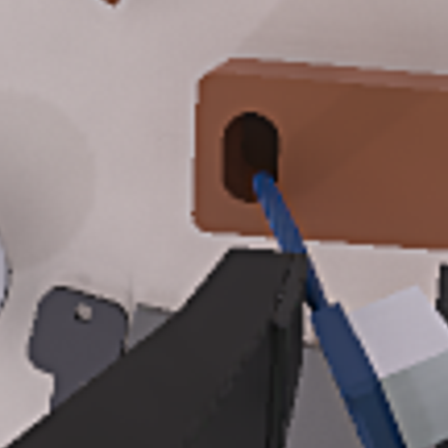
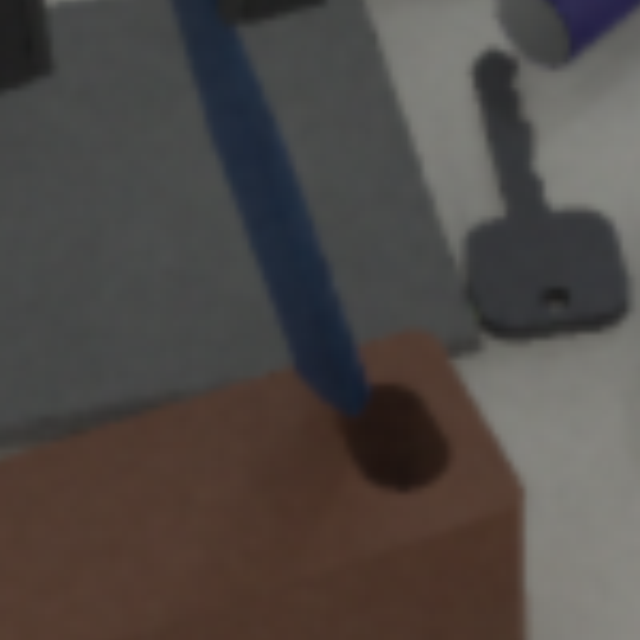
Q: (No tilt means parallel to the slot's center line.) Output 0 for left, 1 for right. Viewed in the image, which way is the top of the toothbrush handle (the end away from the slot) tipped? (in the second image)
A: 0
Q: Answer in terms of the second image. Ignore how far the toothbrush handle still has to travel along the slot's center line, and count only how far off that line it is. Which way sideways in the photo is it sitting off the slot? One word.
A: left
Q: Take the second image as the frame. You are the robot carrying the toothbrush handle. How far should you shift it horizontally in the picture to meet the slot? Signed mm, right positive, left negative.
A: +5.4 mm
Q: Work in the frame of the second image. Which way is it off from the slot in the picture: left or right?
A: Left
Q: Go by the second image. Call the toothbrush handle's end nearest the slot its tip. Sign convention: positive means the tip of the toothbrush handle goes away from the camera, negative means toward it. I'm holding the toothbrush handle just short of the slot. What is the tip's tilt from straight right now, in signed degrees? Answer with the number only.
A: 2.5
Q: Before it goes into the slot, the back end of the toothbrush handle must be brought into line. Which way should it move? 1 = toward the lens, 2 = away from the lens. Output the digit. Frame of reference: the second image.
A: 2
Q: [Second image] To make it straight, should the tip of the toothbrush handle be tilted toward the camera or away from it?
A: The tip should be tilted 2.5° toward the camera.
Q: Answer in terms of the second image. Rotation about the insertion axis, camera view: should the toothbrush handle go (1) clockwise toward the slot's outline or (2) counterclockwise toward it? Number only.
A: 1
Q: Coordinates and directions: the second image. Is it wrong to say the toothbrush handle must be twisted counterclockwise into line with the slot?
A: Yes
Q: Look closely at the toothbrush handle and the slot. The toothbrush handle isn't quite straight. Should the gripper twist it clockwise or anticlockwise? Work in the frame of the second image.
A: clockwise
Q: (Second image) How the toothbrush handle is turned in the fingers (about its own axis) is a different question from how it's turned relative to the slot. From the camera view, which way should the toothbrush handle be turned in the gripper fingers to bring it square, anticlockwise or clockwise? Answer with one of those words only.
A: clockwise
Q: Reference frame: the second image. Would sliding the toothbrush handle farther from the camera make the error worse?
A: Yes
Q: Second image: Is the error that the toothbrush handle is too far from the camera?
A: Yes
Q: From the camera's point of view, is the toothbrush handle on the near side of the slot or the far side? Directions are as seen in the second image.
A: The far side.
